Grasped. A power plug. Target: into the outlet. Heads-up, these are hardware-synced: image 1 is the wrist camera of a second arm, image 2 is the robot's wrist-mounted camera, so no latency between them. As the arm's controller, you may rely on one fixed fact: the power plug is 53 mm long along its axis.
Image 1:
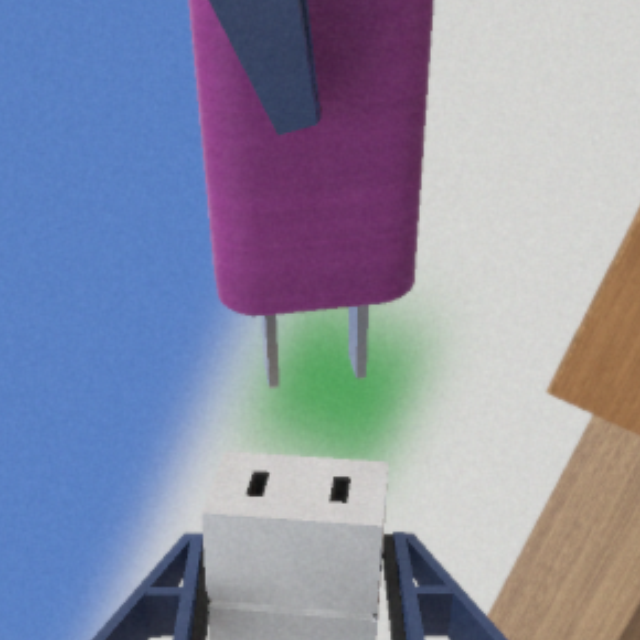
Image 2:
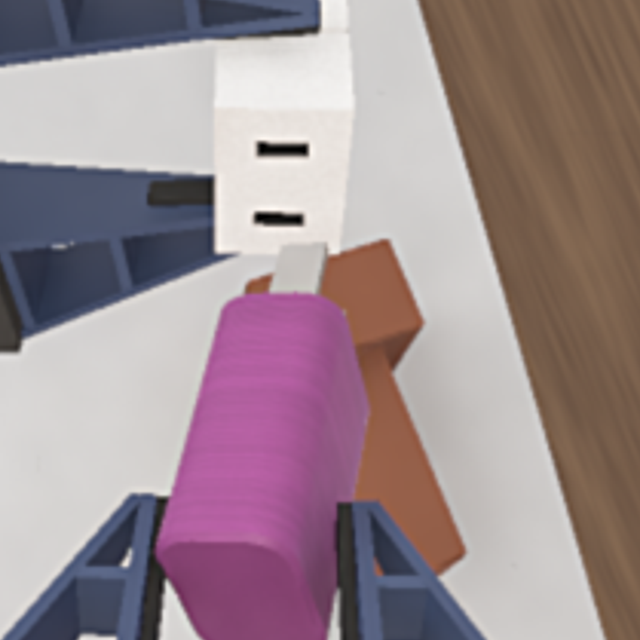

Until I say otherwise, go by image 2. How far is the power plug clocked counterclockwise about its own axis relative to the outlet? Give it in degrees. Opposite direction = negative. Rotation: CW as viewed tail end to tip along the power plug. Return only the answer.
15
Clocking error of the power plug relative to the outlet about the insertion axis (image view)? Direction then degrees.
CCW 15 deg
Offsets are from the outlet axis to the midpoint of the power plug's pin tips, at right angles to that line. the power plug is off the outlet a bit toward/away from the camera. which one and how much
away, 2.0 mm
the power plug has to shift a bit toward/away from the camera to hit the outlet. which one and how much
toward, 2.0 mm
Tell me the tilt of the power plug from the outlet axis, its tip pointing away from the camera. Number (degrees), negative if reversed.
1
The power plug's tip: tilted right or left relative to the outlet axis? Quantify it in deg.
Right, 11°
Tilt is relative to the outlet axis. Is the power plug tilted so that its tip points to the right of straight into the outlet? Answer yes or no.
yes
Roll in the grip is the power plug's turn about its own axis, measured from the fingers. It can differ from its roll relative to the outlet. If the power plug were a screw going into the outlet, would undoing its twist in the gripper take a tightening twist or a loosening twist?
It would take a tightening twist of 15 degrees.
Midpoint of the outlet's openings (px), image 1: [299, 486]
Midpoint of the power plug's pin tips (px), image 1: [314, 372]
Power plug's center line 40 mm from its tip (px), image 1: [310, 88]
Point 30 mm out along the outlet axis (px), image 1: [300, 296]
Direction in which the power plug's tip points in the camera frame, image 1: [0.03, 0.70, 0.71]
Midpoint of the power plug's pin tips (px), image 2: [315, 280]
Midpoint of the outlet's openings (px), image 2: [280, 185]
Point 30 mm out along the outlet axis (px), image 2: [284, 343]
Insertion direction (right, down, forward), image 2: [0.00, -0.84, 0.54]
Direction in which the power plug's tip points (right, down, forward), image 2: [0.19, -0.82, 0.54]
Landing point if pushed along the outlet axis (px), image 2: [311, 194]
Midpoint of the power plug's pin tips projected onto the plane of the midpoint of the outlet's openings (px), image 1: [312, 472]
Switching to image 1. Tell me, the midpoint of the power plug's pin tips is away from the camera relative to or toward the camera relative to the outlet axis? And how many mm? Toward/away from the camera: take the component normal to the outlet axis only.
Away, 4.3 mm
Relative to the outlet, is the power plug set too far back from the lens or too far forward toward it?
Too far back from the lens, 4.3 mm.
